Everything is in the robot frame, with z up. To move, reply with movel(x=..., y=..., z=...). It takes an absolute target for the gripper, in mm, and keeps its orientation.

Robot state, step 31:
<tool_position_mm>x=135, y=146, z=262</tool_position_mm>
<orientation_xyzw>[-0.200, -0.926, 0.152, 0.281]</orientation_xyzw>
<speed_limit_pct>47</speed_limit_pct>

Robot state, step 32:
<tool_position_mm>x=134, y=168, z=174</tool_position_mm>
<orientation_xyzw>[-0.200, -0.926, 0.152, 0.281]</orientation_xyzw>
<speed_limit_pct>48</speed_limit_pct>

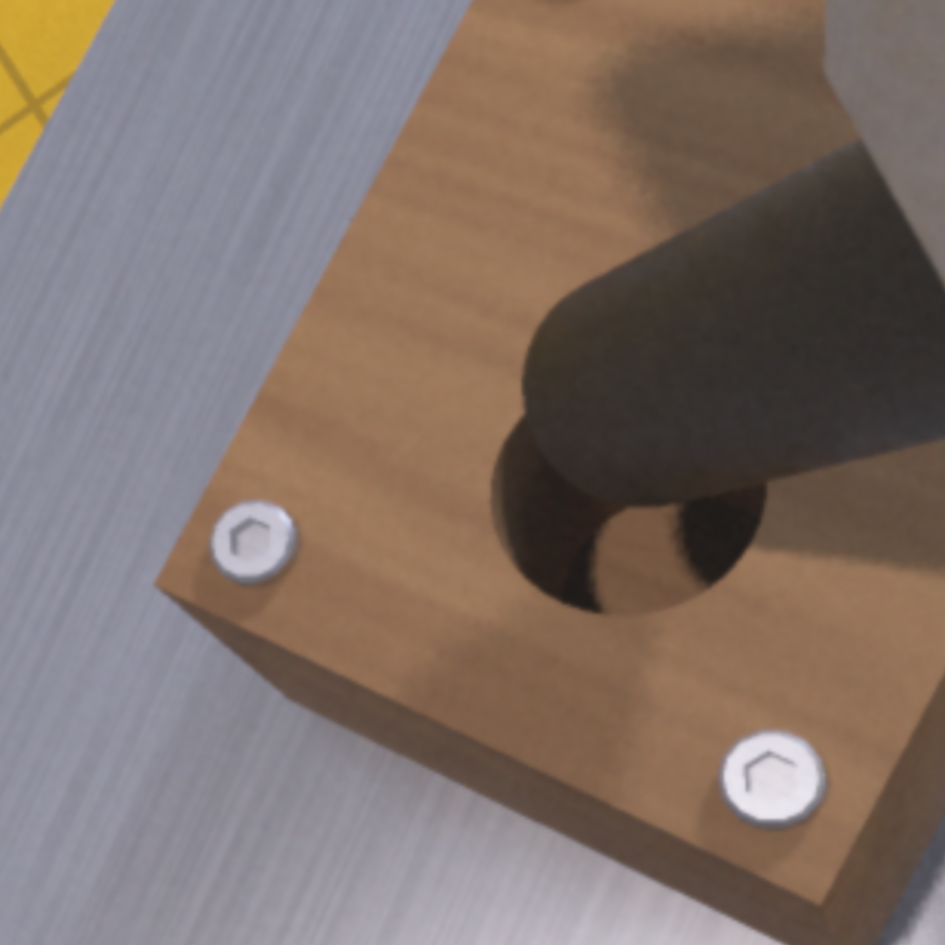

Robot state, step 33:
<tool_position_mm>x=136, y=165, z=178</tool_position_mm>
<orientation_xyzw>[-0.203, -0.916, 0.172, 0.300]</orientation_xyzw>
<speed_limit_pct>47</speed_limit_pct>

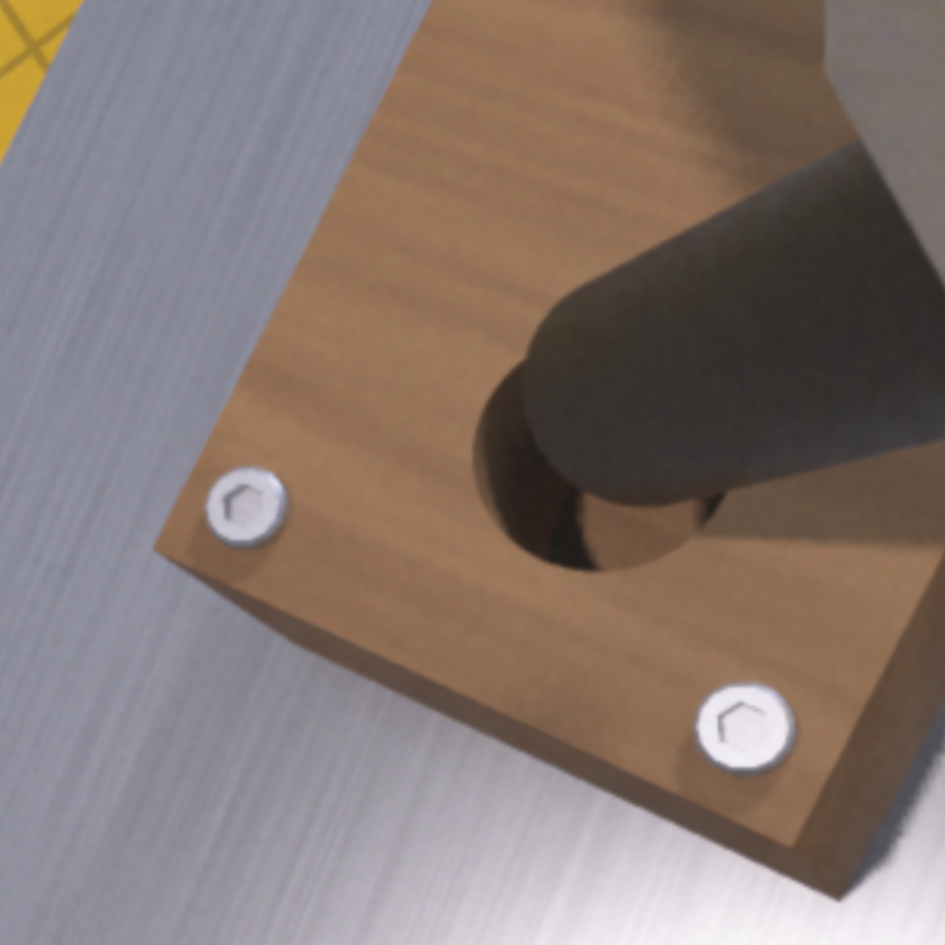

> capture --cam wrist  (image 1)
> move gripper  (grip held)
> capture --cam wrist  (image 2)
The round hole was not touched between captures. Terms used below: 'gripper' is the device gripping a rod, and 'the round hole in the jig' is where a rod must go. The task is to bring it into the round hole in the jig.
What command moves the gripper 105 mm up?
movel(x=136, y=165, z=283)

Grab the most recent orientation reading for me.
[-0.203, -0.916, 0.172, 0.300]
